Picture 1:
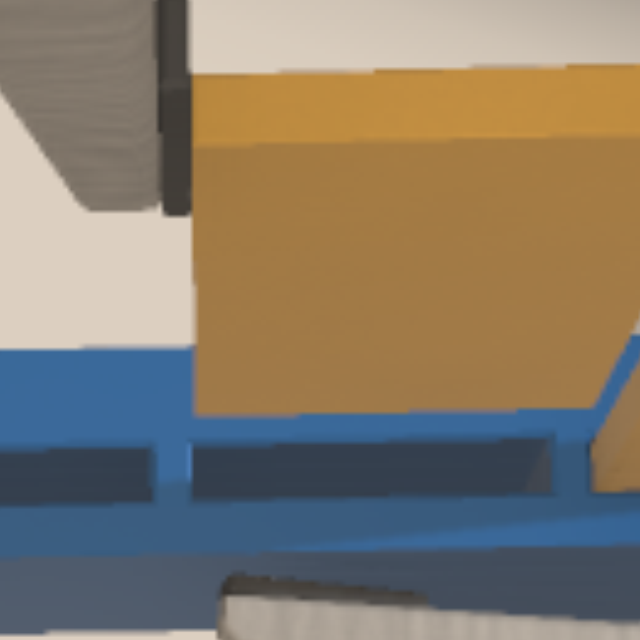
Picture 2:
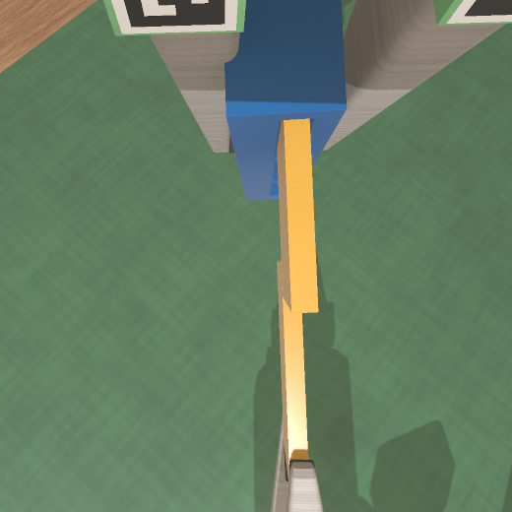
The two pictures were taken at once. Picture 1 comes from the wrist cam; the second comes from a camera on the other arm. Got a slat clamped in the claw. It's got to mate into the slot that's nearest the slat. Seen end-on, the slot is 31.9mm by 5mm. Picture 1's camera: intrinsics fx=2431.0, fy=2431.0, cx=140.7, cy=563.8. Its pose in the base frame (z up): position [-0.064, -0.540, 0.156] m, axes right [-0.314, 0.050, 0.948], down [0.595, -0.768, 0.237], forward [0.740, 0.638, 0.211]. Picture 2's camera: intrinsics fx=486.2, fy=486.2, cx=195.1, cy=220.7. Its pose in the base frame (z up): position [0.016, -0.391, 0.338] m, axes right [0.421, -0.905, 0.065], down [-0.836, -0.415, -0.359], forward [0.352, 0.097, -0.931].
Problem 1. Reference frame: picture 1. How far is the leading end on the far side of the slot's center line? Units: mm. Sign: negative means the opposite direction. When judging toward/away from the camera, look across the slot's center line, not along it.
-0.2
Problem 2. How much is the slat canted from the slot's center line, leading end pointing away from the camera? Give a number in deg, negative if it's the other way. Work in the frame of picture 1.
0
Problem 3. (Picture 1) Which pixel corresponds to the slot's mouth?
(371, 467)
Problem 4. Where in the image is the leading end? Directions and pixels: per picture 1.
(392, 386)
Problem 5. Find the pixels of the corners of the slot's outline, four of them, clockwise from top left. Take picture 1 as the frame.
(191, 444), (549, 436), (553, 491), (192, 498)
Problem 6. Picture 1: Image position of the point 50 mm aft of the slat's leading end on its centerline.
(455, 132)
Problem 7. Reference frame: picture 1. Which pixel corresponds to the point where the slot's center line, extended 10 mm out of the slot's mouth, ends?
(379, 435)
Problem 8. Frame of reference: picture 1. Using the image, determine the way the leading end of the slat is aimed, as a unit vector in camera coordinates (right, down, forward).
[0.03, 0.23, 0.97]
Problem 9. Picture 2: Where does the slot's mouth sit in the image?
(282, 172)
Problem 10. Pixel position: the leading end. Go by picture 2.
(286, 260)
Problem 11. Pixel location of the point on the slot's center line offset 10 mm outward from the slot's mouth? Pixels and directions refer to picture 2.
(284, 208)
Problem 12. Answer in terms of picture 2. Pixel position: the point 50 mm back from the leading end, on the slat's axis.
(294, 450)
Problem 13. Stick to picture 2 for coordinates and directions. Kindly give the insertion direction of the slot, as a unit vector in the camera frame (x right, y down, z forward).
[-0.03, -1.00, 0.08]
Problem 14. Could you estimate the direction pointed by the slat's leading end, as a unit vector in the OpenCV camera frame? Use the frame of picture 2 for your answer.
[-0.03, -1.00, 0.08]
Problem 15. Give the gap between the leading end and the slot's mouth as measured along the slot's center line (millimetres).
24.4 mm
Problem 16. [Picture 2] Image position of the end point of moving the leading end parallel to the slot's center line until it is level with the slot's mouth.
(283, 172)
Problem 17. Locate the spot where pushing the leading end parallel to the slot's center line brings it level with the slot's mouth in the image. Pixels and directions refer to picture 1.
(371, 469)
